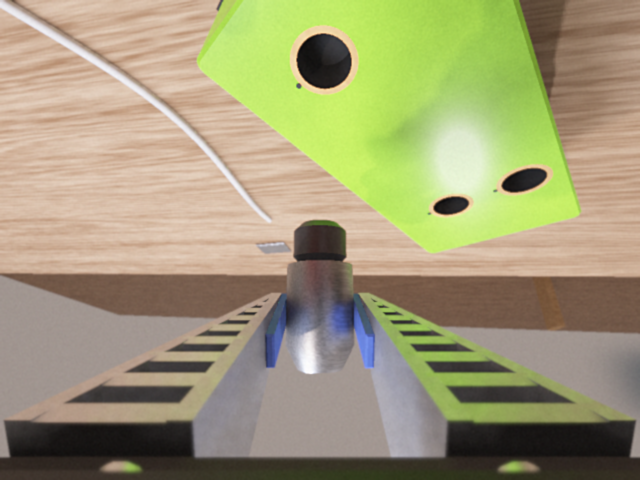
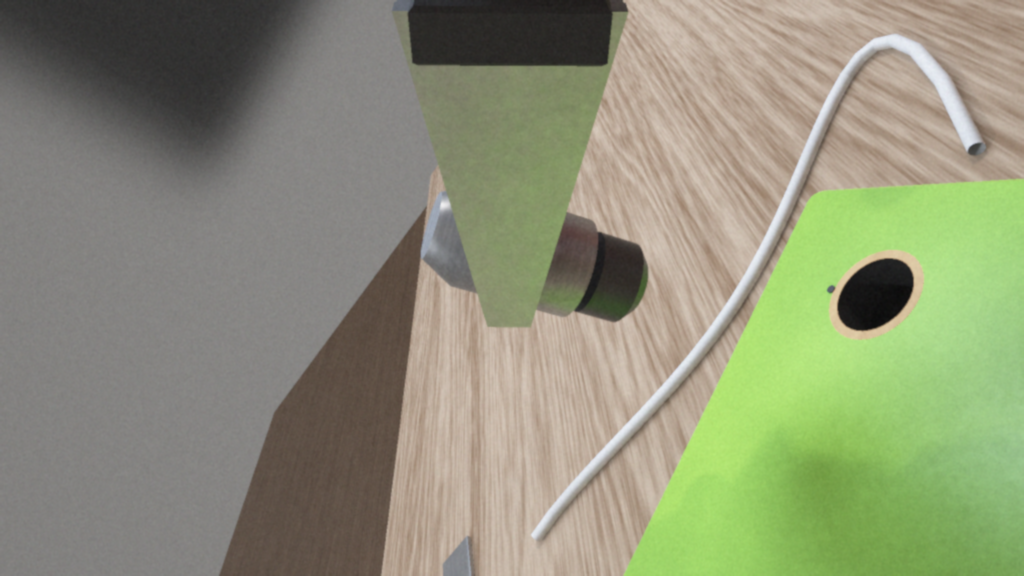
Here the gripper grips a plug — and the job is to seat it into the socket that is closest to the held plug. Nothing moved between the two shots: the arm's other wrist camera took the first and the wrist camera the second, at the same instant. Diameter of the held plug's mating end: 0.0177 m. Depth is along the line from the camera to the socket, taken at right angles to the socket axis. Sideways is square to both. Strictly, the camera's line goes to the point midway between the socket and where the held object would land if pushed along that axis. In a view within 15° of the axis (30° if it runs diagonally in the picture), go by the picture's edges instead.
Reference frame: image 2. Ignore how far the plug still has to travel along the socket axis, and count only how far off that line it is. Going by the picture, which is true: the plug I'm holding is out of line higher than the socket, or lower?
lower

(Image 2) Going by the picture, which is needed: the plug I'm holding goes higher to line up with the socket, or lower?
higher

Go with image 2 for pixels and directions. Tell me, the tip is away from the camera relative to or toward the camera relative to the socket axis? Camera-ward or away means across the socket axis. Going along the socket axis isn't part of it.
away

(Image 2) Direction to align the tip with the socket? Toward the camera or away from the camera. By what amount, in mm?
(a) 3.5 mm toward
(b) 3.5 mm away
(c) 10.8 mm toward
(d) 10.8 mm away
c

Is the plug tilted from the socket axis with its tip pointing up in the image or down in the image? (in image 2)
up

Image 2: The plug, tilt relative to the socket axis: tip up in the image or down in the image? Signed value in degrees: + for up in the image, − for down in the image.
+15

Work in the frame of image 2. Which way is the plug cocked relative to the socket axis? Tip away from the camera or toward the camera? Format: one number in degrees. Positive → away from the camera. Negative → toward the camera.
-3

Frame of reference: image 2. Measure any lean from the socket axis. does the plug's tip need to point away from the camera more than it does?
yes

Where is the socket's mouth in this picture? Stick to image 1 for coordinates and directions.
[324, 63]

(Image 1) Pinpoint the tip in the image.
[320, 224]

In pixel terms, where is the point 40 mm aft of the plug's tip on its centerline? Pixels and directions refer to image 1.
[320, 349]

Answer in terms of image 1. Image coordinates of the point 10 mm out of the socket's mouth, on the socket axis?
[321, 83]

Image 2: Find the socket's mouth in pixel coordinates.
[874, 294]

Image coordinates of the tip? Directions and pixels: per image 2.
[634, 285]

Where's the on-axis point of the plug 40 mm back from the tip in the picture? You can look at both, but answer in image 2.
[457, 233]

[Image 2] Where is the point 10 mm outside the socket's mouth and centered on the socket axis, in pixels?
[844, 271]

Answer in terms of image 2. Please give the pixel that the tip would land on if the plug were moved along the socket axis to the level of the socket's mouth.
[767, 371]

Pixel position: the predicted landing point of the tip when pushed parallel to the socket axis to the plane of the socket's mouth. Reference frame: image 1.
[327, 135]

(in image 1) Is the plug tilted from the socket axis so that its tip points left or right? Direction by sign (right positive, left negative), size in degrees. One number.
-5

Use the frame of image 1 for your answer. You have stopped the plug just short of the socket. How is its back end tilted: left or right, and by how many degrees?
Right, 5°
